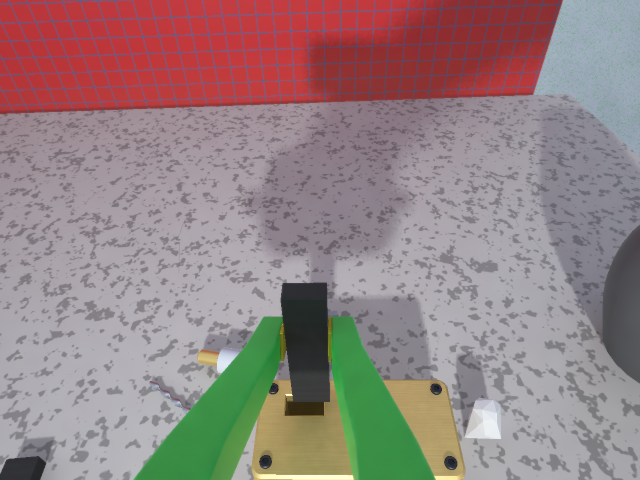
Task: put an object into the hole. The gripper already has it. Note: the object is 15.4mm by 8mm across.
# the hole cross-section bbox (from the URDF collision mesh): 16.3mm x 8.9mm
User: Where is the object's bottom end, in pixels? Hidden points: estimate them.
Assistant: (311, 394)
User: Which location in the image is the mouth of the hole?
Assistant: (304, 404)
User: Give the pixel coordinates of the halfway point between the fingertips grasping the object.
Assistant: (308, 329)
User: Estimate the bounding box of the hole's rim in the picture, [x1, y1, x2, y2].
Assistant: [284, 394, 324, 415]
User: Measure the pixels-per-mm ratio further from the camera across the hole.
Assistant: 2.2
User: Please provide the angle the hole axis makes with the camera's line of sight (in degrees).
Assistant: 28
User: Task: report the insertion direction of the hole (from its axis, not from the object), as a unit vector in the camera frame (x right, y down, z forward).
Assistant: [0.02, 0.75, 0.67]
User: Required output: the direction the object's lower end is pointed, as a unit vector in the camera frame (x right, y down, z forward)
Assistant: [0.03, 0.78, 0.63]
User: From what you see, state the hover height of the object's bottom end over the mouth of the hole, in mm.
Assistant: 1.6
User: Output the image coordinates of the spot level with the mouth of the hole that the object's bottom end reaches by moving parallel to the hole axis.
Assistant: (311, 396)
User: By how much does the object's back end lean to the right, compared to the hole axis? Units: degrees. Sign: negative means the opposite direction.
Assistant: 0
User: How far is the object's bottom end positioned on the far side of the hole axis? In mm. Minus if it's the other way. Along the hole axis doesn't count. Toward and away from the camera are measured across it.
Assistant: 3.6
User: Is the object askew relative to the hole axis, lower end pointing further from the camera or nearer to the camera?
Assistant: Nearer
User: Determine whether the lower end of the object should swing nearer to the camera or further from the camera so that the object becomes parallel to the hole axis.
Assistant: Further
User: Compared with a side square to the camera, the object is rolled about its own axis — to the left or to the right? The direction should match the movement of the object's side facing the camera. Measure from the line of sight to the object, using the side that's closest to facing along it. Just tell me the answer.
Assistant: Left
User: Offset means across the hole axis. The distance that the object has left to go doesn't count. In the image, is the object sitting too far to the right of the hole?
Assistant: Yes
